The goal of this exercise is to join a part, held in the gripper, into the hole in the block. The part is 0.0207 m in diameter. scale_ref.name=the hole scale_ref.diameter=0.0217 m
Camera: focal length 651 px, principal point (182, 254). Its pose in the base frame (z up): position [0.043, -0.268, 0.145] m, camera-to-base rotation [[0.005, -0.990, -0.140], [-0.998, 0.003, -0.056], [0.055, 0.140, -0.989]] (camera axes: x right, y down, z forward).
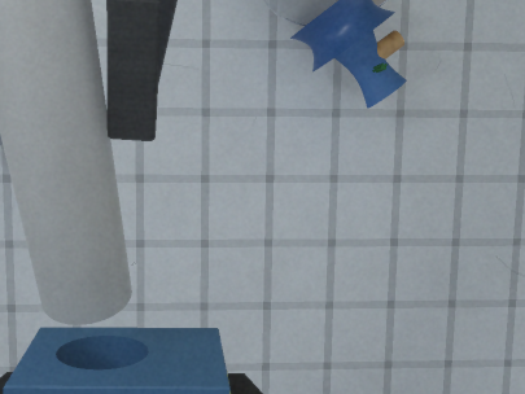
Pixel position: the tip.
(86, 295)
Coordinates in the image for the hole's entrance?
(102, 351)
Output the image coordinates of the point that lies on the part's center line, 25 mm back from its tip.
(68, 200)
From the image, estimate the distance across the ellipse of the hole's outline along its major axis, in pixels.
93 px
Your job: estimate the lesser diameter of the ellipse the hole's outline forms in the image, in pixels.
34 px
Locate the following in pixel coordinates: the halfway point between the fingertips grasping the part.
(47, 126)
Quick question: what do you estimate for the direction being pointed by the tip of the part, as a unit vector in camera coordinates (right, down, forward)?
[0.07, 0.83, 0.56]
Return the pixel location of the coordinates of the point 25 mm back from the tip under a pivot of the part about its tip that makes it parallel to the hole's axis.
(84, 186)
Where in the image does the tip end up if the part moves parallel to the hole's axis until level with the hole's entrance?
(88, 353)
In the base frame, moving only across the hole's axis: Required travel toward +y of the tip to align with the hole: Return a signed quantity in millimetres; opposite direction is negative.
-3.3
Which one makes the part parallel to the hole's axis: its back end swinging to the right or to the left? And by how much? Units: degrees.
right, 7.2°
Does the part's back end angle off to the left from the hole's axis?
yes
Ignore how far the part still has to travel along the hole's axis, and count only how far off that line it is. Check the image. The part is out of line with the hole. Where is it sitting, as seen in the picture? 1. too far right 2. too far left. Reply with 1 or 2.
2
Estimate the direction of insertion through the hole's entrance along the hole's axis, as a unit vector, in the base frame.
[-1.00, 0.00, -0.08]
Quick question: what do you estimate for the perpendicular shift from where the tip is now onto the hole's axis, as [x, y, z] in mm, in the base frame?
[0.1, -3.3, -0.8]
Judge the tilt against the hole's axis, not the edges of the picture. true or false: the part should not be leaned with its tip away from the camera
true
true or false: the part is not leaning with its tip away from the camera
false
